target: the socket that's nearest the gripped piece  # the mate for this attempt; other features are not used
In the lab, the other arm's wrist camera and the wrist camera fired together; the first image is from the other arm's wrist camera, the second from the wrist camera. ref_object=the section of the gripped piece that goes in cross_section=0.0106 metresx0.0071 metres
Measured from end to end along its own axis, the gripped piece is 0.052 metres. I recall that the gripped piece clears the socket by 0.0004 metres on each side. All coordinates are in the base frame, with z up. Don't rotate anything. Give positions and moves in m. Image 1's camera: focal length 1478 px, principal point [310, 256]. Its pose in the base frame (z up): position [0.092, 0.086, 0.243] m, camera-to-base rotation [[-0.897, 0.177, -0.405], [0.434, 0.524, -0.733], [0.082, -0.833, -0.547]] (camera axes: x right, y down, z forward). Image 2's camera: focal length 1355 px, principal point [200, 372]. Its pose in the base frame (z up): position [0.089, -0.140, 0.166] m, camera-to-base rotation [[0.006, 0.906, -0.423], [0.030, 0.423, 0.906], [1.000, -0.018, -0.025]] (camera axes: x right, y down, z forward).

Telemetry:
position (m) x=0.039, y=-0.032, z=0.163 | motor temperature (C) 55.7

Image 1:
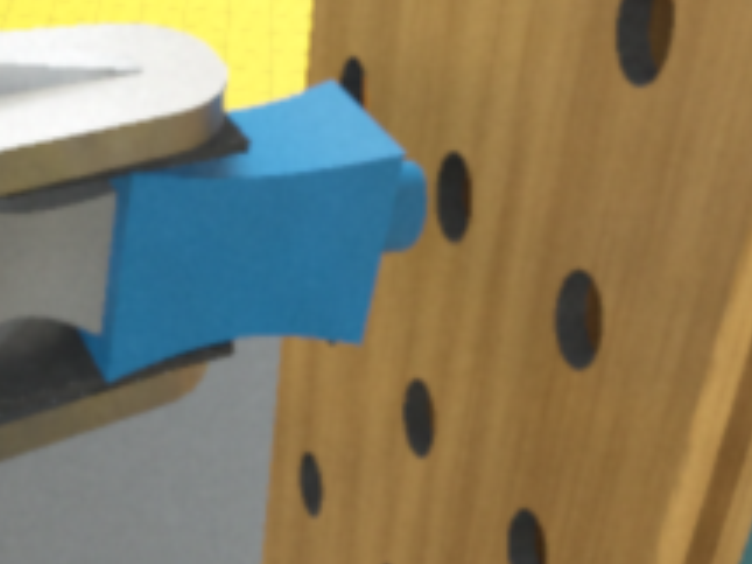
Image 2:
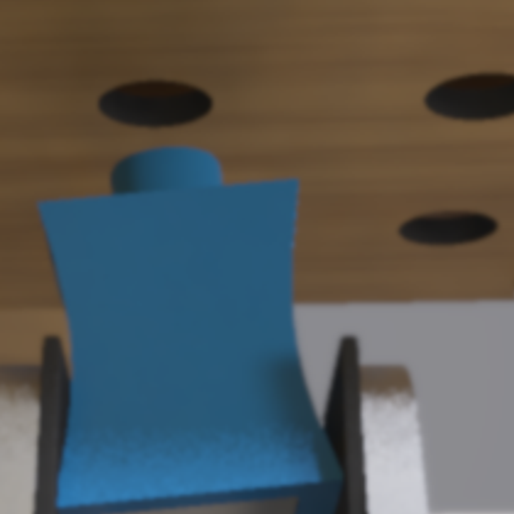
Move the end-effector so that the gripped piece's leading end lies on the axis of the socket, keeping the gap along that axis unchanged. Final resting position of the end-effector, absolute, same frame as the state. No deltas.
x=0.039, y=-0.033, z=0.162
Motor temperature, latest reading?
55.7 C
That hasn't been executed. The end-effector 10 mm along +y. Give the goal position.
x=0.039, y=-0.022, z=0.163
